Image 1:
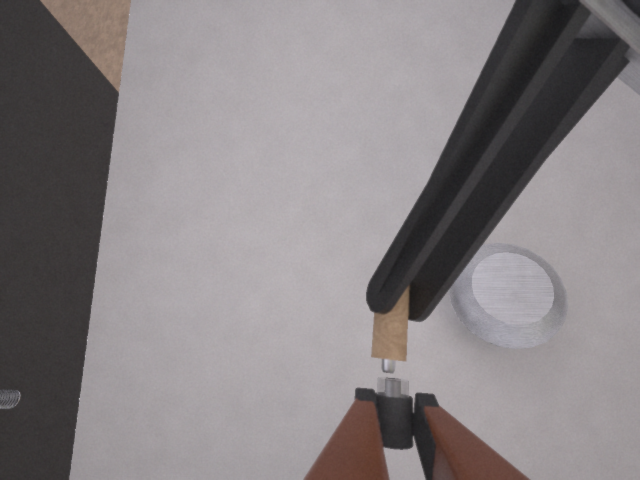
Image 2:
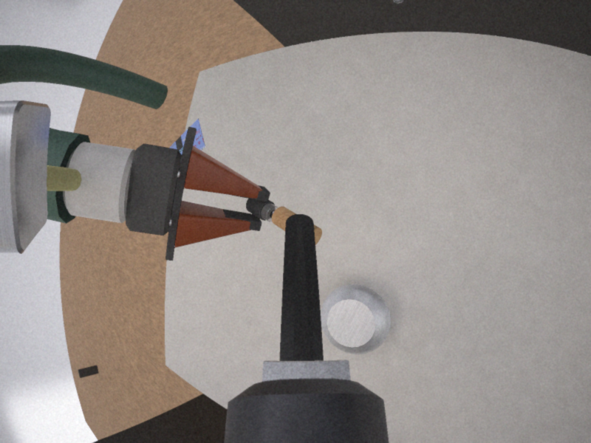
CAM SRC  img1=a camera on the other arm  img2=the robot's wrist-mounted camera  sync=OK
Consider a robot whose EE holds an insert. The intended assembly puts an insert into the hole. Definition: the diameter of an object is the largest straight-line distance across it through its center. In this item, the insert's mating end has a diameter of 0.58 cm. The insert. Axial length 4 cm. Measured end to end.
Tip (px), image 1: (387, 372)
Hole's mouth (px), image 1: (393, 378)
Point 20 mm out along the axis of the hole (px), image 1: (393, 329)
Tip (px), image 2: (274, 212)
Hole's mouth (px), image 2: (273, 214)
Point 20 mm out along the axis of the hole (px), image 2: (291, 225)
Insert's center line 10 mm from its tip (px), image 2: (283, 218)
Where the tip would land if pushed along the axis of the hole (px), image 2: (272, 211)
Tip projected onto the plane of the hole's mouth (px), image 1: (387, 378)
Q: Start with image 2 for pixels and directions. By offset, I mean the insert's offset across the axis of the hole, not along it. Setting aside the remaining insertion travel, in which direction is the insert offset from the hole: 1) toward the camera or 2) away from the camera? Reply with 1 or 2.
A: 1
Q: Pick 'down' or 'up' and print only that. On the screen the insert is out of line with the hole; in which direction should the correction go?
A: down
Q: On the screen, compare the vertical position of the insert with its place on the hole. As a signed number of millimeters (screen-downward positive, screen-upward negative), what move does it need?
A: +1.7 mm
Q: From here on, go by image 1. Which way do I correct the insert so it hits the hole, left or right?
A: right
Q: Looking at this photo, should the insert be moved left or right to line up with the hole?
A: It should be moved right.
